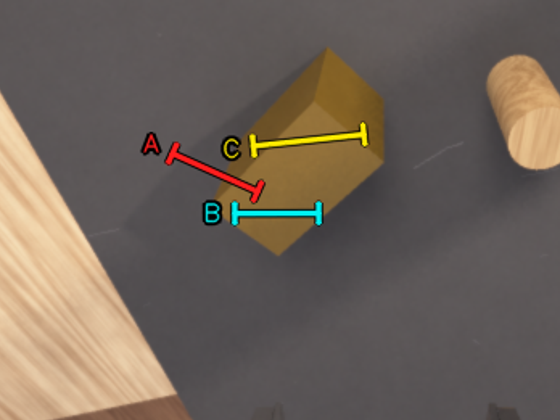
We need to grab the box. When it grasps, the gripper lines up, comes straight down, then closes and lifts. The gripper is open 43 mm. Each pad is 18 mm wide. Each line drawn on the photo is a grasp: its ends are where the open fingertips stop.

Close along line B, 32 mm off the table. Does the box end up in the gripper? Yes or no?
No
